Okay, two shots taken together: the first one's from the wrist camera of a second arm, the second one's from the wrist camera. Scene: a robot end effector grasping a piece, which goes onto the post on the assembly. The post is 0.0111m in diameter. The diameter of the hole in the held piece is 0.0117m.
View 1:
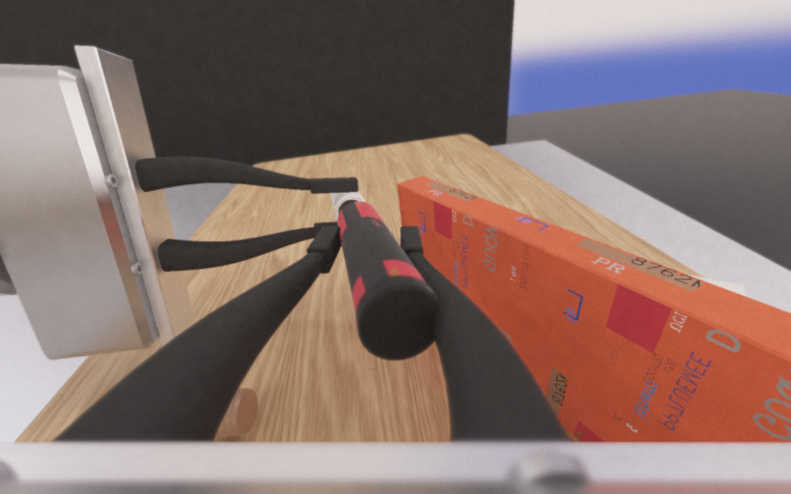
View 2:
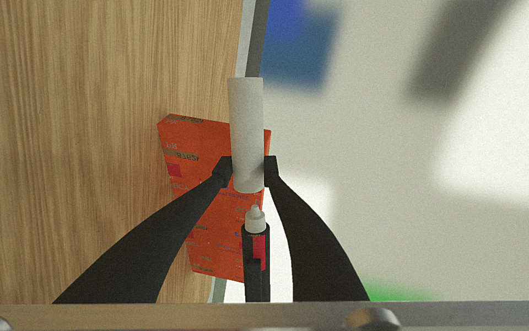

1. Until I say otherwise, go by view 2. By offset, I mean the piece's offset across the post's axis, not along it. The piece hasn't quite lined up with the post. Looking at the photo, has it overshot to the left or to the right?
It has overshot to the left.
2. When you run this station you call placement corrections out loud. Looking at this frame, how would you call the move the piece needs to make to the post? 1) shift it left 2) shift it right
2
